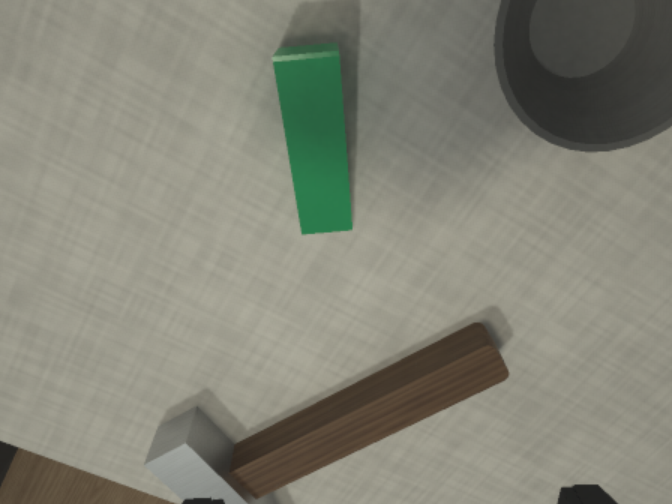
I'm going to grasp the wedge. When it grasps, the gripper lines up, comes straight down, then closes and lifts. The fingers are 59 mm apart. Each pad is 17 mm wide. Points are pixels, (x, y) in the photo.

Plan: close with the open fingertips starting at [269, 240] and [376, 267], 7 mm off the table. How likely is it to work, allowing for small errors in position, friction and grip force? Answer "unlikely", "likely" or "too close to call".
unlikely
